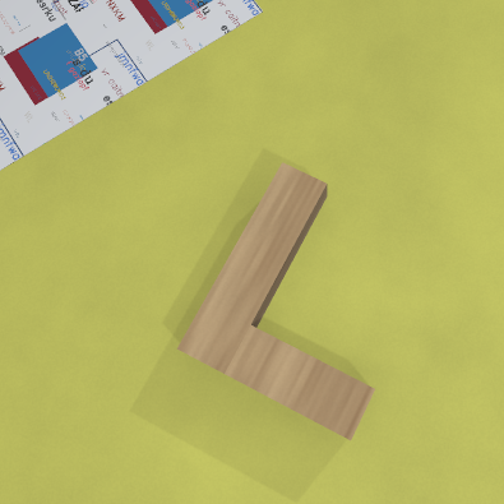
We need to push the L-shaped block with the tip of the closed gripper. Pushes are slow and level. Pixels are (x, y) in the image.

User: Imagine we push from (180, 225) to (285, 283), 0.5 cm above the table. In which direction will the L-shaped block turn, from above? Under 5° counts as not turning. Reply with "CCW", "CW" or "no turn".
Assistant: CW
